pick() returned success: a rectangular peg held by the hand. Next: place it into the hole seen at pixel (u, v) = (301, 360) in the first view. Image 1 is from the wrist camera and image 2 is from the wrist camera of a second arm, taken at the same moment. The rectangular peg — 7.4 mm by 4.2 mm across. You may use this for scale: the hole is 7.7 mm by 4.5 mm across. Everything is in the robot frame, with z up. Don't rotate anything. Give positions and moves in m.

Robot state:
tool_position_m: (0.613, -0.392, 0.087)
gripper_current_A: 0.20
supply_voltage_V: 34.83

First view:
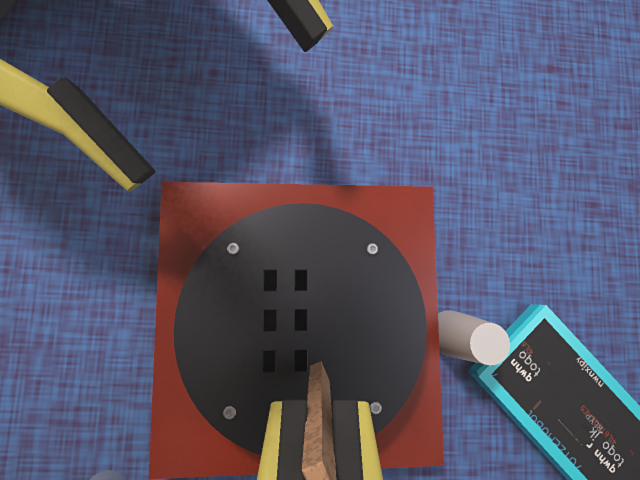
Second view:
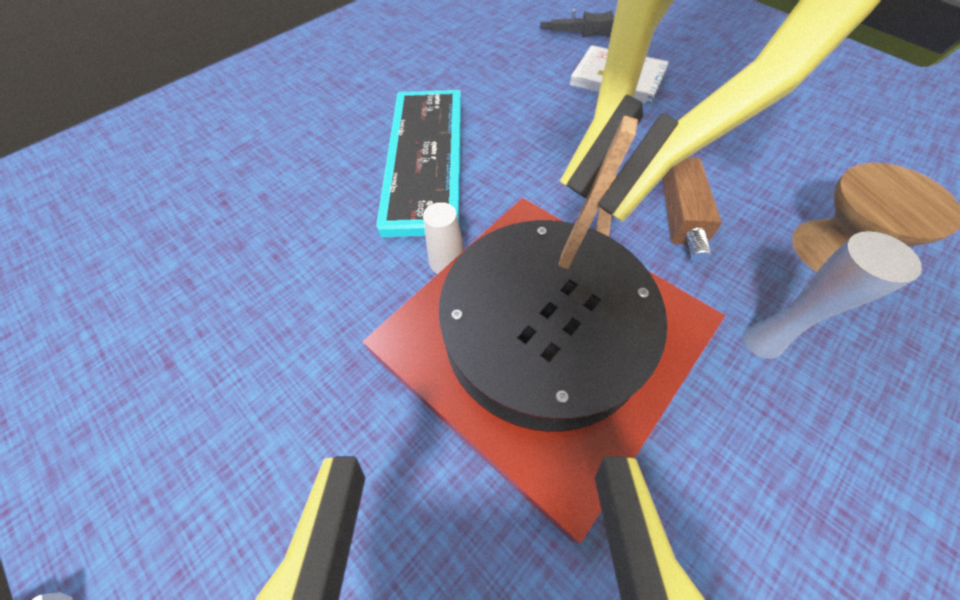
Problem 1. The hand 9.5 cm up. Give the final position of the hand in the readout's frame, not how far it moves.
(0.613, -0.392, 0.182)
